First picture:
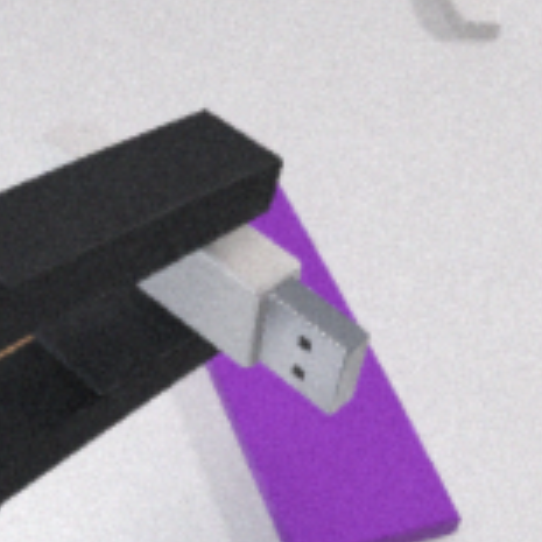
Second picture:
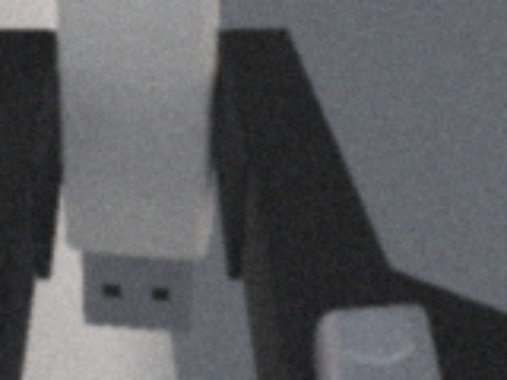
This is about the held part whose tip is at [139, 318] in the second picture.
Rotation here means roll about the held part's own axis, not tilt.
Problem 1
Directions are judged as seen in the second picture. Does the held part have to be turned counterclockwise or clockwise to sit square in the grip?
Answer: Counterclockwise

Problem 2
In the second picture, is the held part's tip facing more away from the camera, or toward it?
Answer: Away

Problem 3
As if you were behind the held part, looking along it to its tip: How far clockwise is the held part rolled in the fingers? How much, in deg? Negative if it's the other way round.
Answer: 7.4

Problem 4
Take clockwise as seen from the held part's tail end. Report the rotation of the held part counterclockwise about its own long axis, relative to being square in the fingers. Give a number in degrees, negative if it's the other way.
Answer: -7.4

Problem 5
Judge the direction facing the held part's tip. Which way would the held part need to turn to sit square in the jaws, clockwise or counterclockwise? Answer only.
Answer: Clockwise
